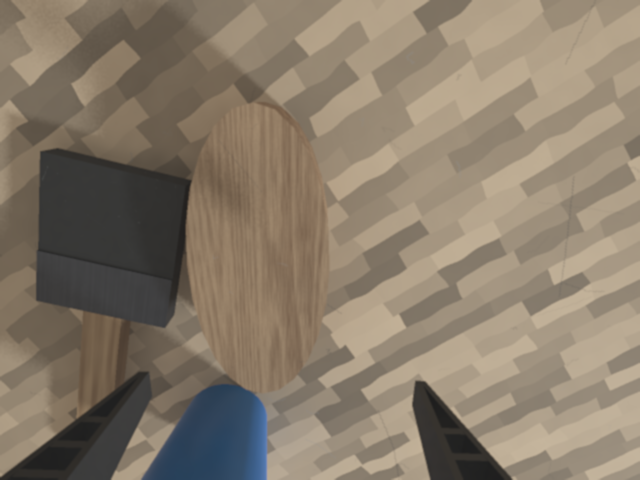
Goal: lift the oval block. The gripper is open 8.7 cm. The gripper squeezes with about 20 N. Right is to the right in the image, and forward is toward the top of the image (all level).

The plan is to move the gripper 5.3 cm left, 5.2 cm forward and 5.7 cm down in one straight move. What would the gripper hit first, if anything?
The oval block

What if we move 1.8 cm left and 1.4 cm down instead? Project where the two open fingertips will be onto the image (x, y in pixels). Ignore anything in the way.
[116, 357] and [354, 366]

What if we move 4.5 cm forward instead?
[129, 256] and [425, 266]

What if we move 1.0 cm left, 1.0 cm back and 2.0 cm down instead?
[148, 370] and [374, 378]

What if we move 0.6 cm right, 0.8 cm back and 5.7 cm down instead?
[213, 318] and [398, 325]
